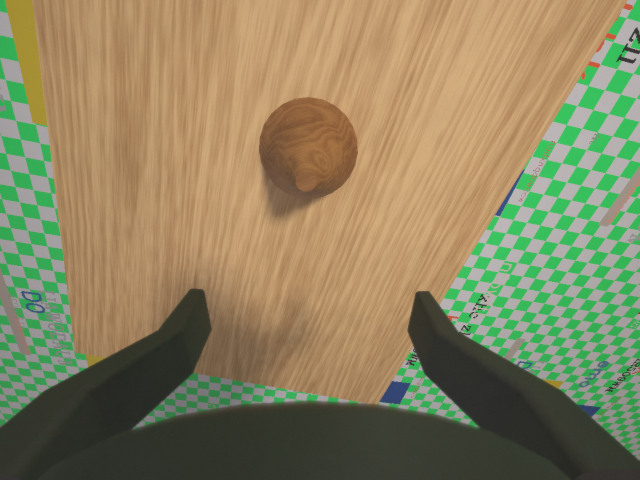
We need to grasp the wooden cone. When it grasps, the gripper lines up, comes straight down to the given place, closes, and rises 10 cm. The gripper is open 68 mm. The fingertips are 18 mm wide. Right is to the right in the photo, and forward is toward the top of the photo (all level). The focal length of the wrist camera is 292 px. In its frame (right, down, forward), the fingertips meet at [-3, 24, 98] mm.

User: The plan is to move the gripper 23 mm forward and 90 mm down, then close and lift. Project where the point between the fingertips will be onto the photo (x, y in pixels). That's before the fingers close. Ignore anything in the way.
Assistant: [311, 172]

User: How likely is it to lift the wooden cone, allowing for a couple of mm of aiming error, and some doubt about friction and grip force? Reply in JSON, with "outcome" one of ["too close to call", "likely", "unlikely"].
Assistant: {"outcome": "likely"}

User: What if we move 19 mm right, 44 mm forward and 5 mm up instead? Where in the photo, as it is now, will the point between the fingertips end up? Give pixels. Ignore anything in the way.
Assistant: [383, 189]

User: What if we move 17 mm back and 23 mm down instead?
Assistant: [311, 305]

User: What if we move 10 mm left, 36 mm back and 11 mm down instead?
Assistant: [289, 359]

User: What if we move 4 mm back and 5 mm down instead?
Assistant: [311, 310]
